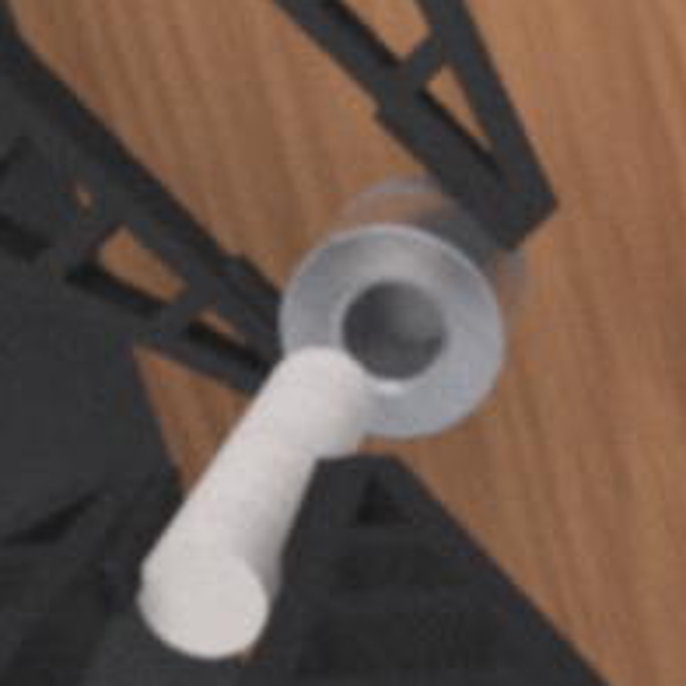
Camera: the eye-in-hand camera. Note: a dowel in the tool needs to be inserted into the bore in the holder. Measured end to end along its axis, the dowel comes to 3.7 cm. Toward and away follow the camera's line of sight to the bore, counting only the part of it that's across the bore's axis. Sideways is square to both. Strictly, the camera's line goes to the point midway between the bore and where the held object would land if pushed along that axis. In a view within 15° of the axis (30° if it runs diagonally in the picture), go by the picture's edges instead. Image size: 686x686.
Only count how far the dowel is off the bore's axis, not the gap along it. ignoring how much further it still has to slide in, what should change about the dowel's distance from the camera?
make it closer
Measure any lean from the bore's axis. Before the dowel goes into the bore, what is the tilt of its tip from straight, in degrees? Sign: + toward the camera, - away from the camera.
+5°
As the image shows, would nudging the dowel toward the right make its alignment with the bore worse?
No
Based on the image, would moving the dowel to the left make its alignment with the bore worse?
Yes
